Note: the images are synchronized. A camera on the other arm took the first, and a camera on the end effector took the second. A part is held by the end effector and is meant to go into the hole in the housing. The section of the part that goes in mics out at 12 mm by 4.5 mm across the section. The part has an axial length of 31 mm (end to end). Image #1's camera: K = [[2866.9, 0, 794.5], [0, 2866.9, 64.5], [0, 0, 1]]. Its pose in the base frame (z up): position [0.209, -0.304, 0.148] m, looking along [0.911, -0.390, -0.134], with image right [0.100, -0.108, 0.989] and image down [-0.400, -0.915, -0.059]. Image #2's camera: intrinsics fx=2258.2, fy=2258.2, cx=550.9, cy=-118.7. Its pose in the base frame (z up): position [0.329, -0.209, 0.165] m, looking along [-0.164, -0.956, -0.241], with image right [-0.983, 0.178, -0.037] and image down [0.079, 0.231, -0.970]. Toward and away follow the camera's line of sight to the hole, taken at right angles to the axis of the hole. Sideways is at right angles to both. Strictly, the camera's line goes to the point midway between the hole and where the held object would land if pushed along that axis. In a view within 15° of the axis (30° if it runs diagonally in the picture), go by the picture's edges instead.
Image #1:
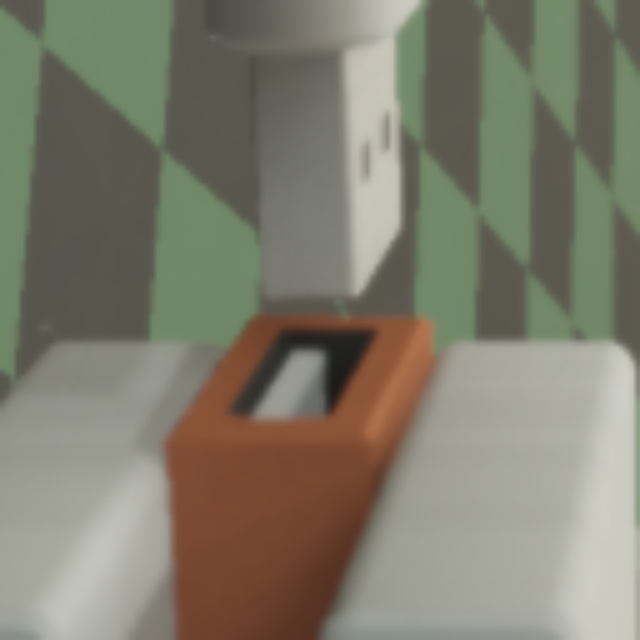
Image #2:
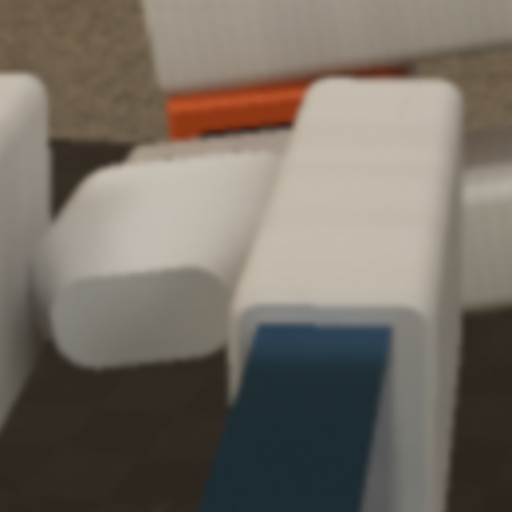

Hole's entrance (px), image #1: (305, 370)
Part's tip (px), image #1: (334, 262)
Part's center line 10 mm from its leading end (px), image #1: (324, 58)
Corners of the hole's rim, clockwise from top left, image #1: (281, 327), (381, 328), (332, 417), (222, 416)
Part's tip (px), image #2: (221, 167)
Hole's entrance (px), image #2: (286, 154)
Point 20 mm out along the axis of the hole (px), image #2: (248, 239)
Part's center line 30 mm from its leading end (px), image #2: (144, 313)
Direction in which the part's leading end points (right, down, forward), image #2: [0.01, -0.16, 0.99]
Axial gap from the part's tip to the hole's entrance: 4.0 mm
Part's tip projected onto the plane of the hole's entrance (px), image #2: (229, 151)
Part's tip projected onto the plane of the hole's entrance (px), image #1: (337, 341)

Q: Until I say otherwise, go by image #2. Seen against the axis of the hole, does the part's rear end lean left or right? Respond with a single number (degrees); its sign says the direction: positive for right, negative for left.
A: 0

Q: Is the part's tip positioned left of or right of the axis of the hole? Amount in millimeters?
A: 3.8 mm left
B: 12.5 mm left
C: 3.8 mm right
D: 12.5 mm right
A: A

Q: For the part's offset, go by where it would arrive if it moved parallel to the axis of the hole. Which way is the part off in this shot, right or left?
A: It's off to the left.

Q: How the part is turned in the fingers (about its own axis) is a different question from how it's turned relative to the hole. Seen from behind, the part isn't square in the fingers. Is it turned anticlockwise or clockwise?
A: anticlockwise

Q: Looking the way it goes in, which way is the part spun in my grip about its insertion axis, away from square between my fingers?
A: Counterclockwise

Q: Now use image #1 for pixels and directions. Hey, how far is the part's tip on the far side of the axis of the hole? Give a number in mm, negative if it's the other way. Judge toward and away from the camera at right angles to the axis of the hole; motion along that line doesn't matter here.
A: 3.9

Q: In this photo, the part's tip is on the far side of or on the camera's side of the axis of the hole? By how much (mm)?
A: Far side, 3.9 mm
